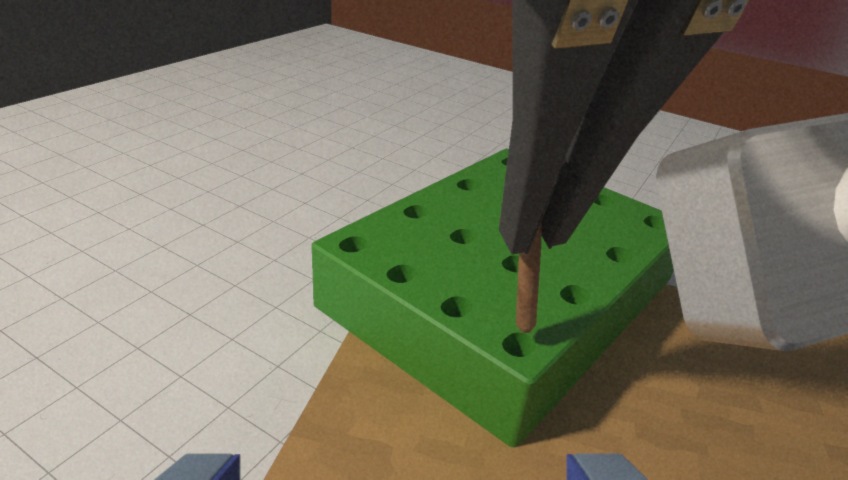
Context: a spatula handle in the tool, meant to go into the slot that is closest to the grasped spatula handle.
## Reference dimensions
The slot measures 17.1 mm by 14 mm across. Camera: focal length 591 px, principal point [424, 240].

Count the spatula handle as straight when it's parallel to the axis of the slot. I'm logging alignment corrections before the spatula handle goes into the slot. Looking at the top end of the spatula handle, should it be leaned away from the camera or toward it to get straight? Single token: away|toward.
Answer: toward

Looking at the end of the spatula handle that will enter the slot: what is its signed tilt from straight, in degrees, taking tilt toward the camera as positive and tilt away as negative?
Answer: 4.2°

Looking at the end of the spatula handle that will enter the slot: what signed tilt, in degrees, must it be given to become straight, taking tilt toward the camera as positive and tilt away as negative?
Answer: -4.2°

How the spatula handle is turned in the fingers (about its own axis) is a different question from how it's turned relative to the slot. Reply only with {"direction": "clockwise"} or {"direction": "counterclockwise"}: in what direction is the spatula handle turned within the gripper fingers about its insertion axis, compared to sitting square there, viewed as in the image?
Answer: {"direction": "clockwise"}

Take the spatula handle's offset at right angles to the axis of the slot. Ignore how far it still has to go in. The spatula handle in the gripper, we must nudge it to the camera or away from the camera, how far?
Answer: To the camera, 1.7 mm.

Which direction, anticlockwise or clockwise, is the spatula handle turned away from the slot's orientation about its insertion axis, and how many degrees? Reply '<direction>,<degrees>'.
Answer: anticlockwise,31.2

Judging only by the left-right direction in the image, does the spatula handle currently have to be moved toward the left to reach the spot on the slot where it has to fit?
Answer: Yes

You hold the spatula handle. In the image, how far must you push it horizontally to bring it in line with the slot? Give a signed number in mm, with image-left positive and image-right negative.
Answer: +1.3 mm

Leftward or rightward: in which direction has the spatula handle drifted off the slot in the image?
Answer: Rightward

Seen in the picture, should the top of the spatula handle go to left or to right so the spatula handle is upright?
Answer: right

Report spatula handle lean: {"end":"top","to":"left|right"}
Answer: {"end":"top","to":"left"}
